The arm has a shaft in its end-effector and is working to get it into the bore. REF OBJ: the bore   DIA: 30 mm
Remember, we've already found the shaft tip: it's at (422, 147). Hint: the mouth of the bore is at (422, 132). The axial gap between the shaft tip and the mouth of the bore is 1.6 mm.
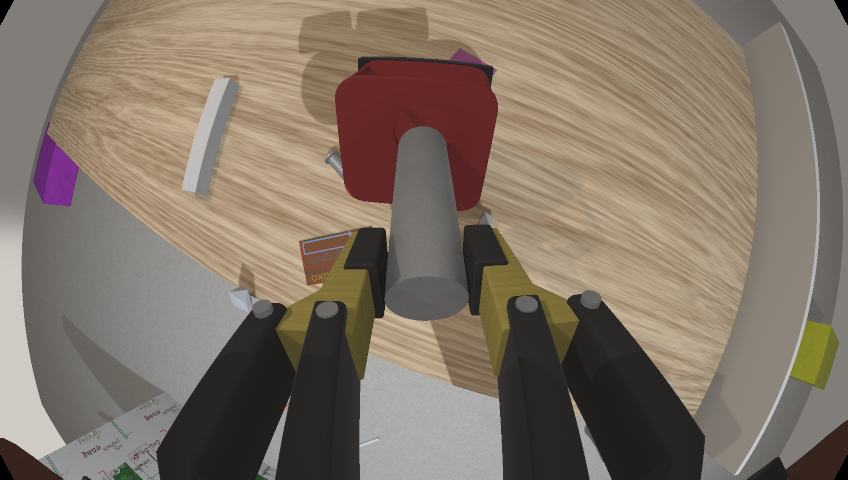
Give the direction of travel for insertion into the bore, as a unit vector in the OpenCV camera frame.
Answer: [0.10, -0.70, 0.70]

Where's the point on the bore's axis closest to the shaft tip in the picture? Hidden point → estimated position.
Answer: (422, 134)

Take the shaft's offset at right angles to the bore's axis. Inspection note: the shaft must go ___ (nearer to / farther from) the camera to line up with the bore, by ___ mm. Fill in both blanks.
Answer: Nearer to, 7 mm

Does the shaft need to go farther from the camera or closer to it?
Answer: Closer to the camera, by 7 mm.

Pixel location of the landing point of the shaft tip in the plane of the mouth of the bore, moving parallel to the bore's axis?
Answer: (422, 146)

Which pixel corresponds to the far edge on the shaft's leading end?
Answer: (417, 167)

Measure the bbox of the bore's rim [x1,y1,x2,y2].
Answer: [393, 104, 452, 158]

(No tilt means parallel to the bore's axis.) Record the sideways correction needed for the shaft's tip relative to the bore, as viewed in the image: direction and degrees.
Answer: Right, 6.9°
